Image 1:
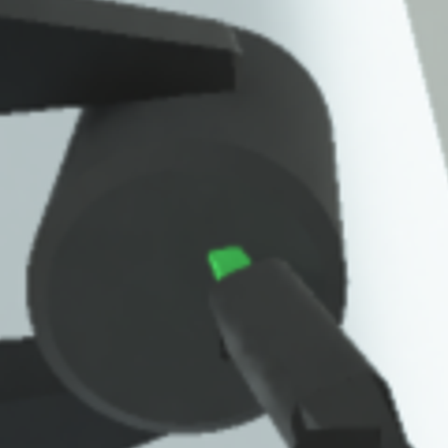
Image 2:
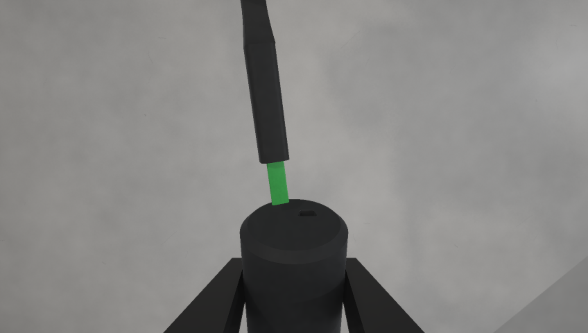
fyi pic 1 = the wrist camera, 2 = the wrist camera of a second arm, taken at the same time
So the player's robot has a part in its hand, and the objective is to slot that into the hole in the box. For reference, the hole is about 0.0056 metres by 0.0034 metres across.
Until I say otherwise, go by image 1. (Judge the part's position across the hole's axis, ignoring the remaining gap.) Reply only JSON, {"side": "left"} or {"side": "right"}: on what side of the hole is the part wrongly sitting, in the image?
{"side": "left"}

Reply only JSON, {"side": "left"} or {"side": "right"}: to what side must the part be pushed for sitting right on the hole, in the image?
{"side": "right"}

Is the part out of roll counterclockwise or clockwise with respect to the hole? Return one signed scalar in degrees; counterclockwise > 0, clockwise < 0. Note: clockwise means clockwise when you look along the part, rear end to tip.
15.0

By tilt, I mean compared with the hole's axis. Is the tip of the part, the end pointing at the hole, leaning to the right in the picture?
No

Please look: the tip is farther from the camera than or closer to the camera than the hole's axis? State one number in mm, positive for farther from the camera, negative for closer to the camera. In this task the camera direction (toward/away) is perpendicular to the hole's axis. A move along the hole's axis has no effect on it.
-8.3

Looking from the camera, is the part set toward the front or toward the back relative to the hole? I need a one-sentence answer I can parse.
It is set toward the front.

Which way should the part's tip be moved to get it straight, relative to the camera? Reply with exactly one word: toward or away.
toward
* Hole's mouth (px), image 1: (237, 334)
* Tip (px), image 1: (231, 270)
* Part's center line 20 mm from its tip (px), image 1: (275, 331)
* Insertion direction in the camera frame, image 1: [-0.10, -0.25, 0.96]
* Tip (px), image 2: (279, 202)
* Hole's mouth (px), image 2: (307, 213)
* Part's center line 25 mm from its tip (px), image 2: (268, 120)
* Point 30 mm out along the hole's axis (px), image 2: (308, 118)
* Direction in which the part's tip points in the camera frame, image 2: [0.12, 0.98, 0.18]
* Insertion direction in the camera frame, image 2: [0.00, 0.92, 0.39]
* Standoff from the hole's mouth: 3.7 mm
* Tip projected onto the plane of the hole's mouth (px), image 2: (280, 213)
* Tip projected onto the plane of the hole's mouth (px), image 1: (232, 256)
